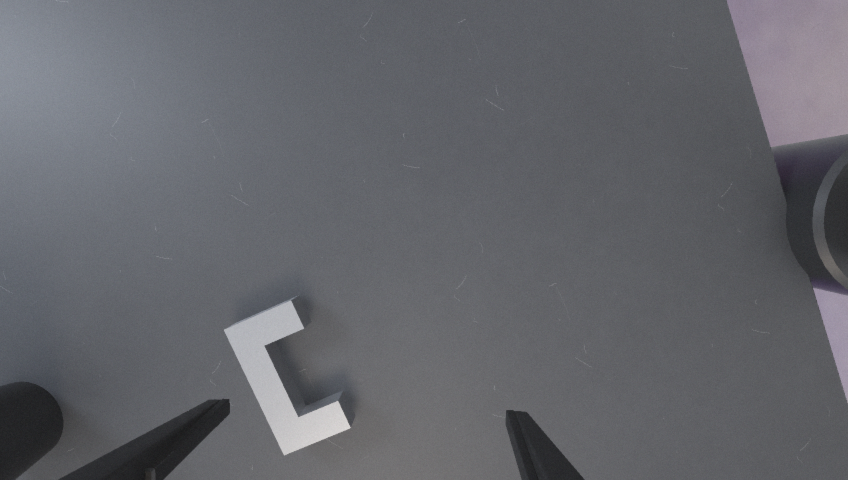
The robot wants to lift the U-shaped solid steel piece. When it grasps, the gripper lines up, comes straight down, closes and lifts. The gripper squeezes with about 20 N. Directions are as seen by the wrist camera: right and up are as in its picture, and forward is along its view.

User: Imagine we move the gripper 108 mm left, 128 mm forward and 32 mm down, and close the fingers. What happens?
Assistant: A finger hits the U-shaped solid steel piece on the way in.

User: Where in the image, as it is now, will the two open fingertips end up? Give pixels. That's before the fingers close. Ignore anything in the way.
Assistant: (140, 377) and (274, 382)

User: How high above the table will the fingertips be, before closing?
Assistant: 5 mm

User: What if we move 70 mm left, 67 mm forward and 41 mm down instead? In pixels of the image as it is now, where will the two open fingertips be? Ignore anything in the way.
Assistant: (138, 440) and (314, 448)

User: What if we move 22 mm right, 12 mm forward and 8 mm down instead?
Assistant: (318, 417) and (570, 427)

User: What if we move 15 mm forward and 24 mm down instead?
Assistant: (251, 464) and (496, 474)

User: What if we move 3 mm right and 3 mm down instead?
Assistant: (242, 416) and (518, 428)

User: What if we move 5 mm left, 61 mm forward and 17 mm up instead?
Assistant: (282, 312) and (466, 318)

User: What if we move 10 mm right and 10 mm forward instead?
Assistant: (277, 393) and (532, 403)
